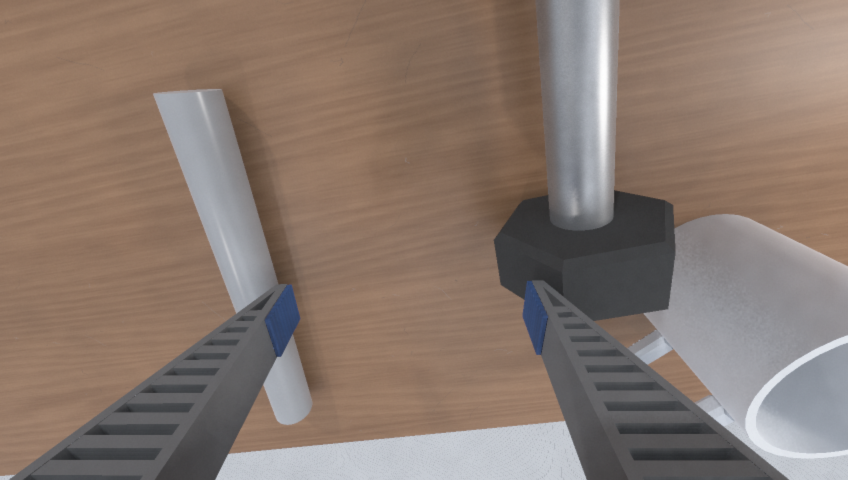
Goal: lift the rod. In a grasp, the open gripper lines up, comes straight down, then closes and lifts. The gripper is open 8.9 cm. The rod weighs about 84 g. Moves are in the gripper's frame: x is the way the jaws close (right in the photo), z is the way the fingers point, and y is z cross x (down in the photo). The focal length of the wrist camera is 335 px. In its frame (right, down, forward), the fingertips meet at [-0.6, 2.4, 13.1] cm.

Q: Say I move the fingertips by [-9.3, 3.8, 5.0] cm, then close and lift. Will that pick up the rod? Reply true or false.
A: true

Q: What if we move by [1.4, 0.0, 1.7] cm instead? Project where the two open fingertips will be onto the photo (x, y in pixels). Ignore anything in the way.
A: [342, 277] and [548, 273]
